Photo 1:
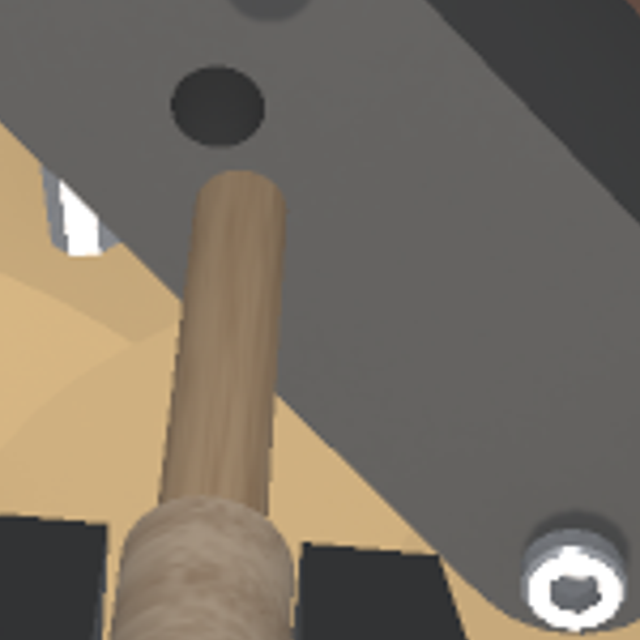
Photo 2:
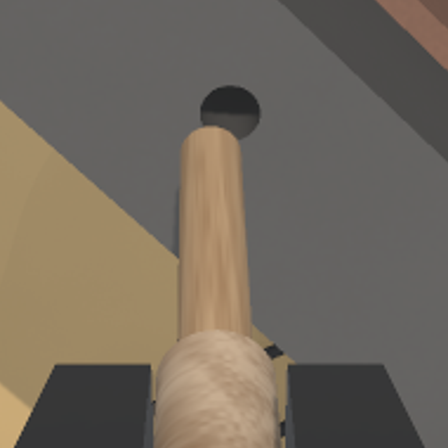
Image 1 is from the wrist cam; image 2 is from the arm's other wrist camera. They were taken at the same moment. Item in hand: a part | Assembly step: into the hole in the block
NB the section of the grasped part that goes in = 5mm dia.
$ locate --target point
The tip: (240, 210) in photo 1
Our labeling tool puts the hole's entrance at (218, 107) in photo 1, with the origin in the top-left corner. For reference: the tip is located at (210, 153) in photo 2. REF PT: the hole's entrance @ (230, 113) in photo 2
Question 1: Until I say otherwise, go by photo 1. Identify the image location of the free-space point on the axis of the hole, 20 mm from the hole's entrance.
(200, 318)
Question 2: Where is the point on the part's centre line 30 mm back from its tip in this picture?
(206, 577)
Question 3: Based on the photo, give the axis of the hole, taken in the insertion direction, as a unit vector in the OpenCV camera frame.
[0.10, -0.38, 0.92]
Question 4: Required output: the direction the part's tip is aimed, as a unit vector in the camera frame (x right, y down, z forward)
[0.11, -0.34, 0.93]
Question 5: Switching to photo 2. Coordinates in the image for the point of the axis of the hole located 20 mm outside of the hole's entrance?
(232, 229)
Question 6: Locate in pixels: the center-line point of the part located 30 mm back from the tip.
(216, 387)
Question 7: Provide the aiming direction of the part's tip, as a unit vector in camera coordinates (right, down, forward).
[-0.02, -0.33, 0.94]
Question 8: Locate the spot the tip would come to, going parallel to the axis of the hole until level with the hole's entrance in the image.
(211, 105)
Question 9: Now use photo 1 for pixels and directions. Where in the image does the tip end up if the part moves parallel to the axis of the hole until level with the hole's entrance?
(246, 120)
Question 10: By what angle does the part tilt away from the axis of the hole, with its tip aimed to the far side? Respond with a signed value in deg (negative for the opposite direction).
+2
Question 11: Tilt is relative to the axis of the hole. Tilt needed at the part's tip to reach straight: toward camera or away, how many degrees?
Toward, 2°
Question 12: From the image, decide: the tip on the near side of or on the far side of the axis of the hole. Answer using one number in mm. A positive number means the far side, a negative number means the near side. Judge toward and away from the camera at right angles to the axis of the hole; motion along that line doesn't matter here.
+0.7
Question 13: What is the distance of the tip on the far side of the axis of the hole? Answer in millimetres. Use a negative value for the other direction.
+0.7
